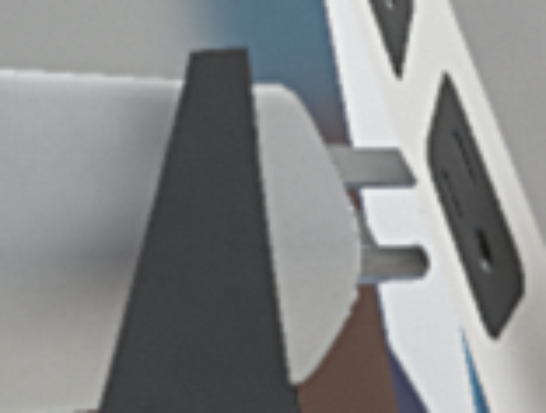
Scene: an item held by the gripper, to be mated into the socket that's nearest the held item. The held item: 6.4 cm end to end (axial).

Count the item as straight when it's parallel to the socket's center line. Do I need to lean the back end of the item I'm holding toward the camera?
No.
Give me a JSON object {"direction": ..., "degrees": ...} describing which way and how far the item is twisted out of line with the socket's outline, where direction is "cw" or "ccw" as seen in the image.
{"direction": "ccw", "degrees": 15}
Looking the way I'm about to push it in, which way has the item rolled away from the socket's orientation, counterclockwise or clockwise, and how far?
Counterclockwise, 15°.
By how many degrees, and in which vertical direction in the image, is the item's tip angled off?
10° down
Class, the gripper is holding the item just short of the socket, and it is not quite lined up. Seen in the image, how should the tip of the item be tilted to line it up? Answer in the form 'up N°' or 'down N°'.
up 10°
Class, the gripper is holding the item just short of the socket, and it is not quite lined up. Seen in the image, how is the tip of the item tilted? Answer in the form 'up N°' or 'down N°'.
down 10°
